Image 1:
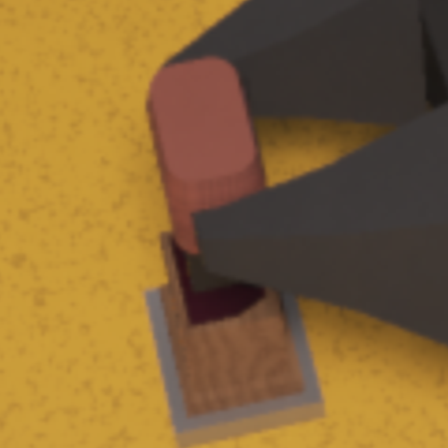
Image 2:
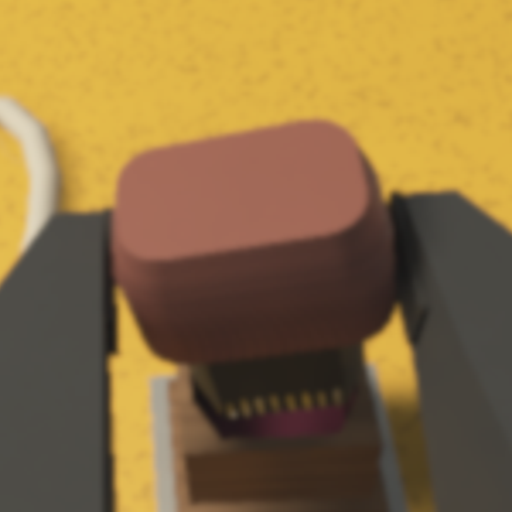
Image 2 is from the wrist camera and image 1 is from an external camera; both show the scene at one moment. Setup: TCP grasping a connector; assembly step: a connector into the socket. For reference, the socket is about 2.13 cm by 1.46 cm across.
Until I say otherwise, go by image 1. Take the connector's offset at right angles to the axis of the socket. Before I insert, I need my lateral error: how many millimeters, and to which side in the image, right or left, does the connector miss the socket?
1.5 mm, right
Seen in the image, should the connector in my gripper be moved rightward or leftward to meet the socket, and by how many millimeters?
Leftward, 1.5 mm
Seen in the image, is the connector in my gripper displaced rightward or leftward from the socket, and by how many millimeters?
Rightward, 1.5 mm
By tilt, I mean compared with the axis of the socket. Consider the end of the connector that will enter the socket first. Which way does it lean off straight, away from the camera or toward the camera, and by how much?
Away from the camera, 7°
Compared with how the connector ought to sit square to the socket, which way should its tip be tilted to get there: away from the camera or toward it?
Toward it
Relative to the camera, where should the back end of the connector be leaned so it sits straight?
Away from the camera
